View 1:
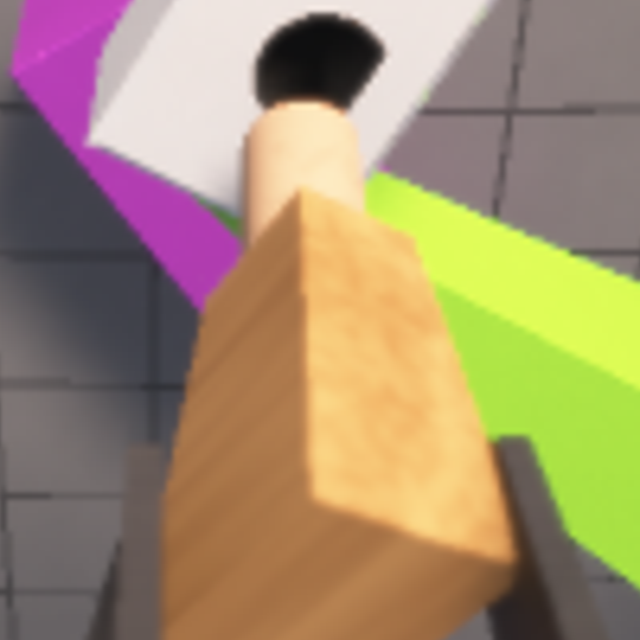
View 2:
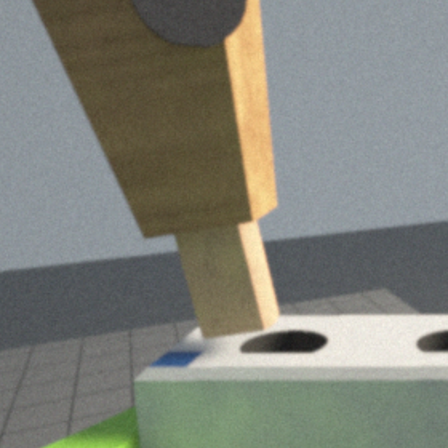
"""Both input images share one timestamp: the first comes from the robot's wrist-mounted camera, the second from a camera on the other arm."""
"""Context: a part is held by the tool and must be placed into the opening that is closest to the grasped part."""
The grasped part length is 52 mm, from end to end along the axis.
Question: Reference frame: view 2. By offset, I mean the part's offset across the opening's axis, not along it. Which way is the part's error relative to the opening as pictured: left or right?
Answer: Left
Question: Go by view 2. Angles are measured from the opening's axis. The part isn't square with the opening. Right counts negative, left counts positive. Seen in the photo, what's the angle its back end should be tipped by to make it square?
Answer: -9°
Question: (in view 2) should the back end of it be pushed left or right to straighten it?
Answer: right
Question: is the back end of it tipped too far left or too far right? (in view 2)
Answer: left
